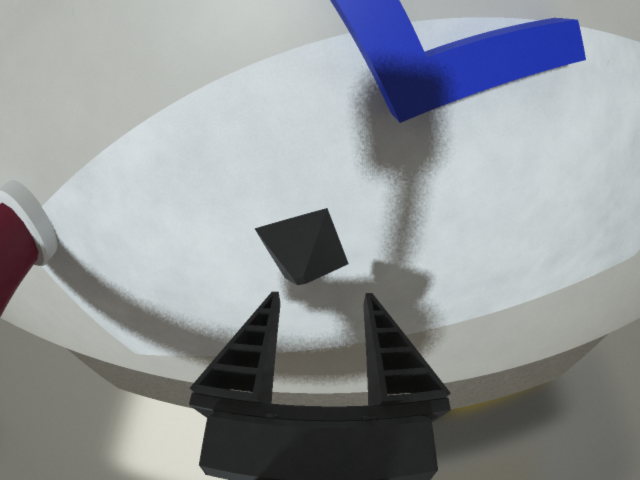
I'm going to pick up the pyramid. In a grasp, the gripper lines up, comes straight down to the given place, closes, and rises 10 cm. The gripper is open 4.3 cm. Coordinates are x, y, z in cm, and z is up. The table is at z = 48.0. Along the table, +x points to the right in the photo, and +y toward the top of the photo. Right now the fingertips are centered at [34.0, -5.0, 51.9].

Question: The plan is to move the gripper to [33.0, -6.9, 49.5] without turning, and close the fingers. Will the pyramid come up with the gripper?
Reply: No
